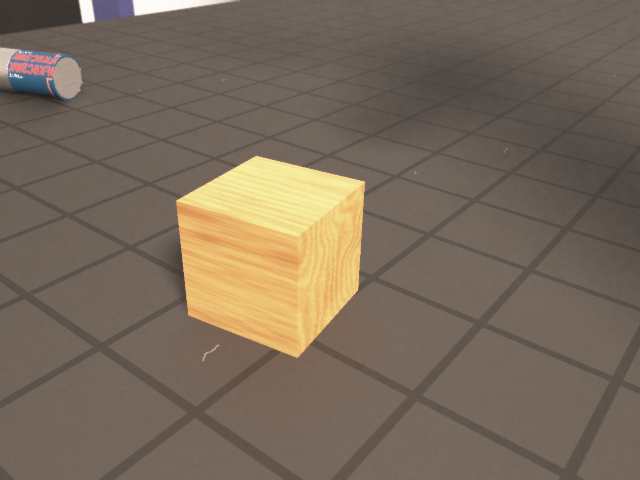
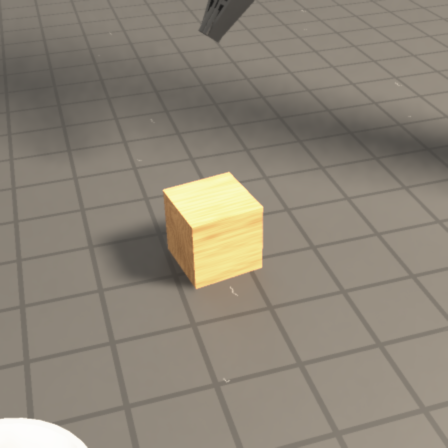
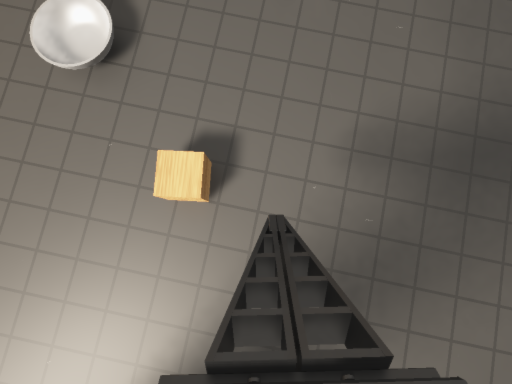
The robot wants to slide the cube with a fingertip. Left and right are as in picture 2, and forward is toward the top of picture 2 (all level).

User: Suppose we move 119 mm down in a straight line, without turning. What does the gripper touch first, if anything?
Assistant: The table
